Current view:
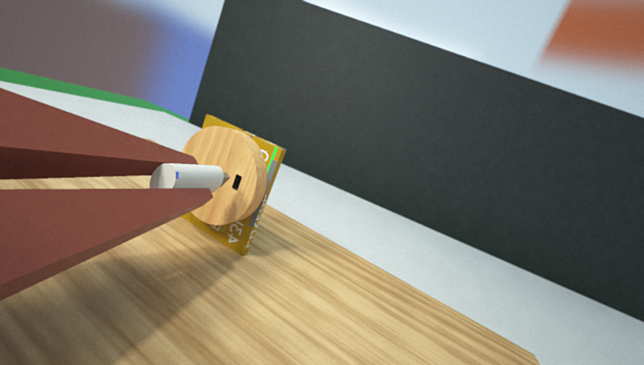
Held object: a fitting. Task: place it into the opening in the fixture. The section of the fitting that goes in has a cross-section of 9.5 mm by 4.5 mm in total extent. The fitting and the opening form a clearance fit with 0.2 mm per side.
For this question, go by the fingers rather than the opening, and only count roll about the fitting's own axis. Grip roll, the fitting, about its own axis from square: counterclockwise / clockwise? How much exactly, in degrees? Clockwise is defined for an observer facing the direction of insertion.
counterclockwise, 6°
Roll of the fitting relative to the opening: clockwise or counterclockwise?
clockwise
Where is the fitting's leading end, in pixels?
(223, 179)
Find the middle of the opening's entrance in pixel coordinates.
(236, 182)
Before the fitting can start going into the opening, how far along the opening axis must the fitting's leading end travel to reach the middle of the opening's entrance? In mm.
11 mm
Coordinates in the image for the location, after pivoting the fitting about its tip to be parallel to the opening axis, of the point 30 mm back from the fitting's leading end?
(179, 181)
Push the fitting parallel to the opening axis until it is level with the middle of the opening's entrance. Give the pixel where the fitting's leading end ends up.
(235, 179)
